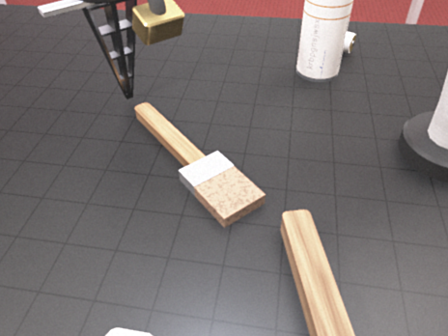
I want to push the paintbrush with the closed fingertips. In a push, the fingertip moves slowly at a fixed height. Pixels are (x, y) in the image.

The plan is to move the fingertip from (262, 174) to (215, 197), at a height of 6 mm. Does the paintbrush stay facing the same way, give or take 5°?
No
